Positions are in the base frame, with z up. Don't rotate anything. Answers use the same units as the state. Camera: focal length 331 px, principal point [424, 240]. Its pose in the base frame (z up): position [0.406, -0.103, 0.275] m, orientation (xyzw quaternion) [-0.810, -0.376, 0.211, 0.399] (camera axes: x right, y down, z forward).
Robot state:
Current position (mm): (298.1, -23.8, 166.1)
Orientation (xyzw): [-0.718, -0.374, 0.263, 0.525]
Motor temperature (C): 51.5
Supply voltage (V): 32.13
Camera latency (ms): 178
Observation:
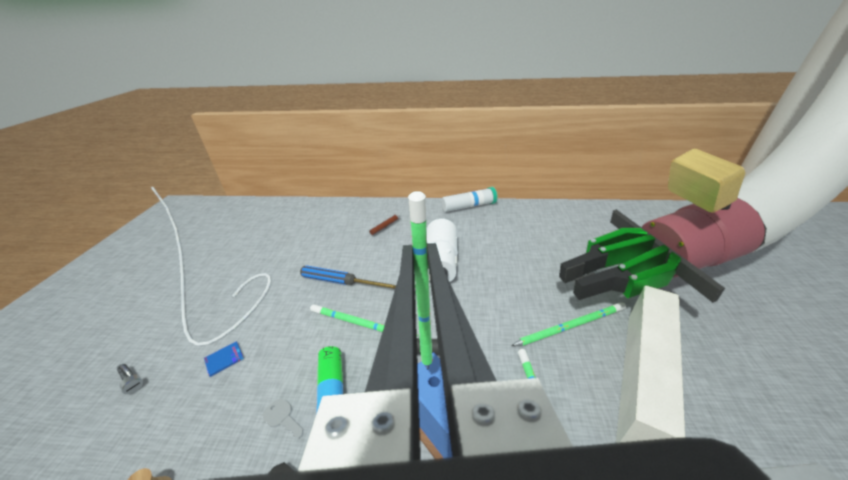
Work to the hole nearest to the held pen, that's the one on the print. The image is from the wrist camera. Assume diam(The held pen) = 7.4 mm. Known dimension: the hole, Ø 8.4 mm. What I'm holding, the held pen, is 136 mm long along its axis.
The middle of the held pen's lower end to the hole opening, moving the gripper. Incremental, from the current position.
(2.2, 3.5, -15.4)

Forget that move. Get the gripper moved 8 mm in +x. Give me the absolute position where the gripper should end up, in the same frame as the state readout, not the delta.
(306.1, -23.8, 166.1)
